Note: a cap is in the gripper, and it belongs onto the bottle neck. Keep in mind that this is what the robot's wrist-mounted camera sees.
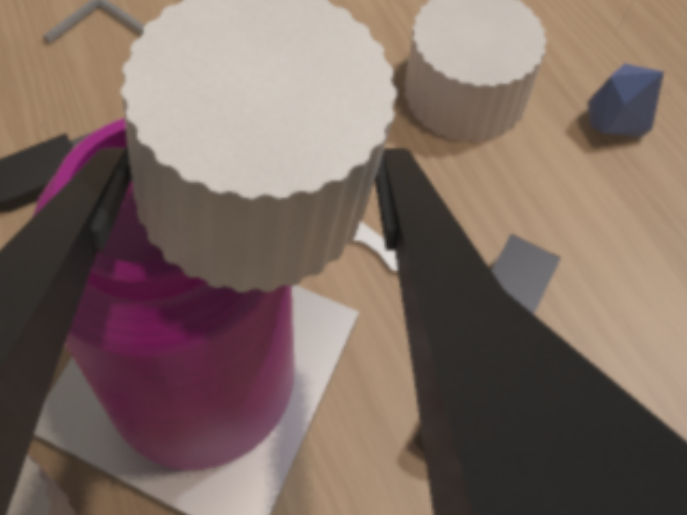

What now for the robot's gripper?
Tilt the cap's top 6° left, pivoting on its bottom. Move the cap 19.7 mm left and 6.6 mm away from the camera. Then slide it straight on.
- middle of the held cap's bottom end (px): [251, 184]
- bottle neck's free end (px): [146, 189]
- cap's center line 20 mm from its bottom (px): [256, 122]
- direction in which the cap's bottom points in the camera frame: [-0.07, 0.60, 0.80]
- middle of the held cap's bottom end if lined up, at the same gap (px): [143, 177]
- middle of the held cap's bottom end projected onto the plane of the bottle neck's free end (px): [252, 197]
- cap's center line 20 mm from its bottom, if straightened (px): [245, 122]
